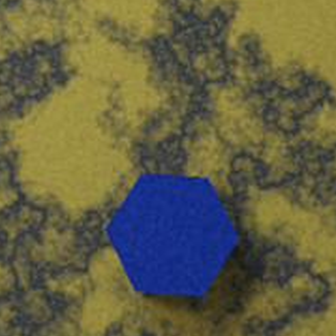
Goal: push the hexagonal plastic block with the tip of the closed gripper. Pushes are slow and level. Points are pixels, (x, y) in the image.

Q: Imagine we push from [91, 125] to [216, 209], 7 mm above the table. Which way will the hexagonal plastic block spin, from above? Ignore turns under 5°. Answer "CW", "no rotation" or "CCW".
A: CW
